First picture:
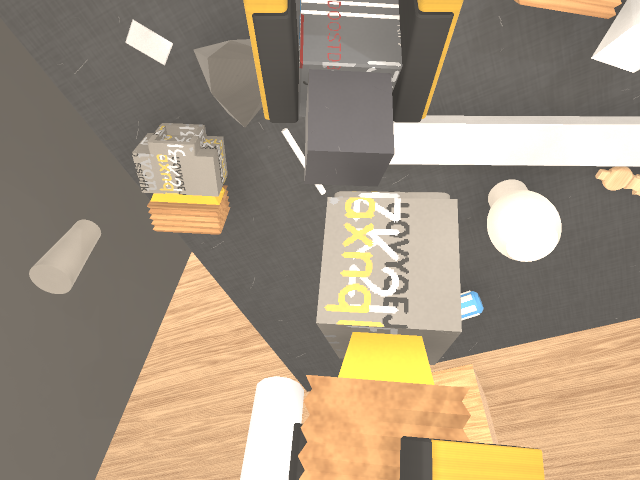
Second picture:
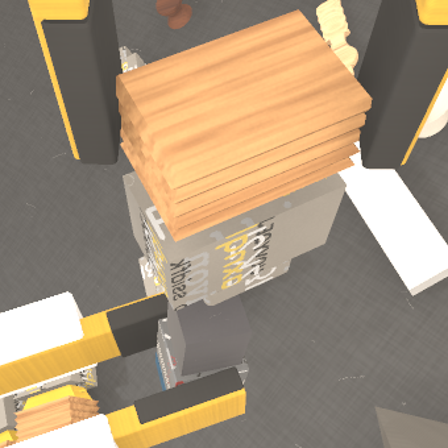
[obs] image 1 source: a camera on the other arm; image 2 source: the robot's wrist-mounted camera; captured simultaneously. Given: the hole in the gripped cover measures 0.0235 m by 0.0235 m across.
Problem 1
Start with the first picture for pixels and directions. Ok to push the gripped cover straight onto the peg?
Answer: Not yet. Swing the gripped cover's back end 4 degrees right and 8 degrees away from the camera, pivoting on its leading end. Roll it 12 degrees clockwise, as seen from its back end. Move the gripped cover 13 mm left and 12 mm toward the camera. Then guide it straight on.
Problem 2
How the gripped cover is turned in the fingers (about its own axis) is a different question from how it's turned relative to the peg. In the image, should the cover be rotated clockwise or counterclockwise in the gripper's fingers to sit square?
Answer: clockwise
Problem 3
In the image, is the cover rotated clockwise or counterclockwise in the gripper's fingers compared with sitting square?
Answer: counterclockwise
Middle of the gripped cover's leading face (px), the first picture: (390, 216)
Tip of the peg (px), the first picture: (345, 170)
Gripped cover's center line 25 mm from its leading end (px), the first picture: (388, 295)
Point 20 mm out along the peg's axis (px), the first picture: (346, 236)
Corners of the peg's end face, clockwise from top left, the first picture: (307, 150), (394, 153), (377, 186), (304, 184)
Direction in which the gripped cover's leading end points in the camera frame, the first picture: [0.09, -0.92, 0.38]
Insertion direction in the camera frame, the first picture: [0.01, -0.97, 0.26]
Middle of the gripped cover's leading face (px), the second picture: (227, 252)
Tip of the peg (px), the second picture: (210, 309)
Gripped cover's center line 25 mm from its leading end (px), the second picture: (231, 210)
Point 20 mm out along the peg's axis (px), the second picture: (217, 276)
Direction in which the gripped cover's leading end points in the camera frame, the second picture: [0.00, 0.41, 0.91]
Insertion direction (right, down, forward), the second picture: [-0.09, 0.51, 0.86]
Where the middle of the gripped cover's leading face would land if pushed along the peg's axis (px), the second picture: (224, 270)
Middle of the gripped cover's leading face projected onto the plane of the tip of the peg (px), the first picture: (389, 184)
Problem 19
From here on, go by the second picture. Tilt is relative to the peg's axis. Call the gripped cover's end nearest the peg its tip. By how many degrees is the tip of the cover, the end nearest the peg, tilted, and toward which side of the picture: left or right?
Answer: 4° to the right
